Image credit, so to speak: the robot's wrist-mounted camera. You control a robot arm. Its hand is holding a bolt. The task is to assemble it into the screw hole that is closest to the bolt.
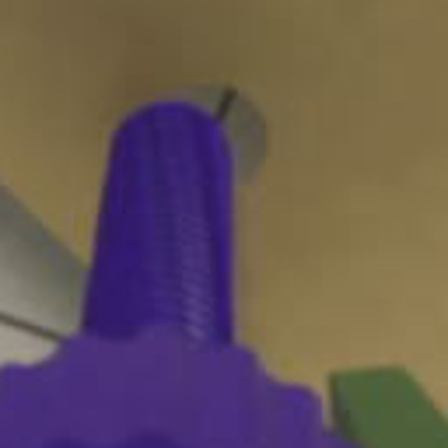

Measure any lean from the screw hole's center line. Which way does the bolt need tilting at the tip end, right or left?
Left

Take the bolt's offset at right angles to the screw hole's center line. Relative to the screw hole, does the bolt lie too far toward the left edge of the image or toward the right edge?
It lies too far toward the left edge.

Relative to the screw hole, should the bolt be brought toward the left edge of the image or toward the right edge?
It should be brought toward the right edge.
